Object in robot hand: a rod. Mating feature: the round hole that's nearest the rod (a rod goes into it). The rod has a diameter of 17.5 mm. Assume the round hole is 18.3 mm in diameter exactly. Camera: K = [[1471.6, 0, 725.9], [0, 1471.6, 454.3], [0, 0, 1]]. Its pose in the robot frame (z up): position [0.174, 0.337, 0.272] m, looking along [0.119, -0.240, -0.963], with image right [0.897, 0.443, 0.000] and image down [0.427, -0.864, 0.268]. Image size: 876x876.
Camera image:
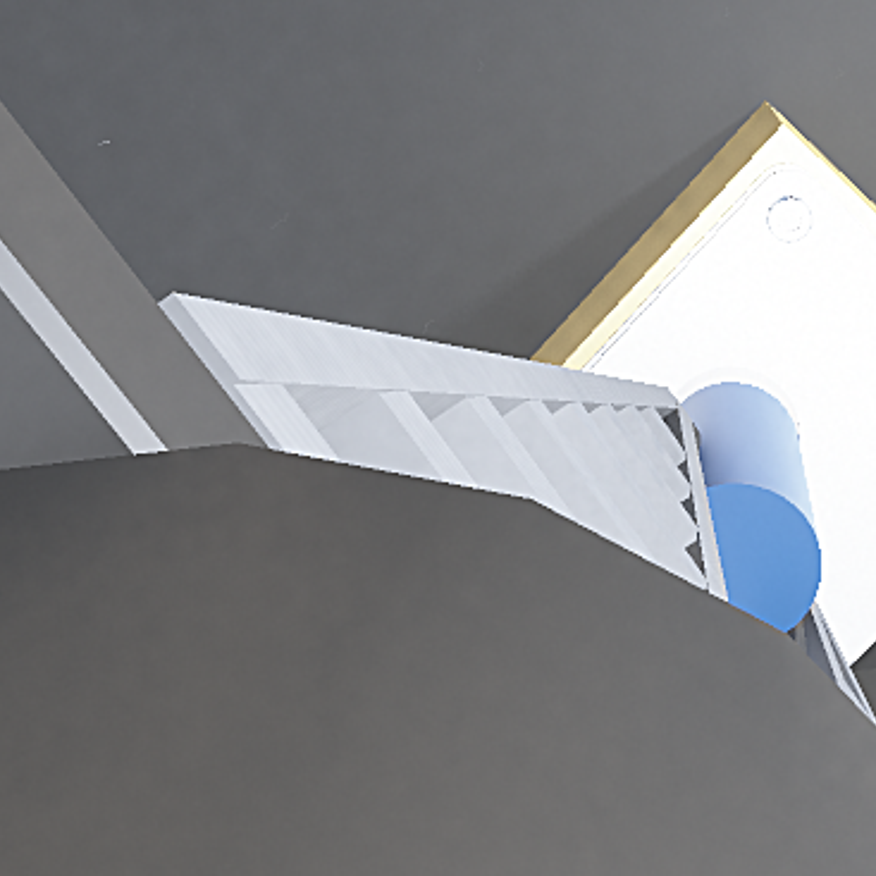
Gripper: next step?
It's lined up and straight, so push it straight in.

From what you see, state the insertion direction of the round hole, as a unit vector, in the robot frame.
[0.00, 0.00, -1.00]

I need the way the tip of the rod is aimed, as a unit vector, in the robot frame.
[-0.01, 0.01, -1.00]

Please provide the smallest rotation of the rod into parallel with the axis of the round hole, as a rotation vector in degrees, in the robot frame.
[0, 0, 0]

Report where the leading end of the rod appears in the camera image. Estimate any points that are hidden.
(731, 448)

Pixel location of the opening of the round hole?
(731, 434)

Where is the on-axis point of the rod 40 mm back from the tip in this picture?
(734, 555)

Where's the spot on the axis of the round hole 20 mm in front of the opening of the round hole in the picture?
(731, 476)

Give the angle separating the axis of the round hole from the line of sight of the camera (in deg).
15°

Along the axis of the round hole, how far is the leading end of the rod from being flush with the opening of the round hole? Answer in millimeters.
Unclear when looking along the axis: probably 4 to 24 mm. A side view would settle it.

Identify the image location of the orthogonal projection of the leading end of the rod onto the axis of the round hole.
(731, 448)

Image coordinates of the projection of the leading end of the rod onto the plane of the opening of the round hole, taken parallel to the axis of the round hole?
(730, 434)

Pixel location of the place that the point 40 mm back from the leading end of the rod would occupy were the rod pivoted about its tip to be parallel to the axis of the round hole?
(732, 552)
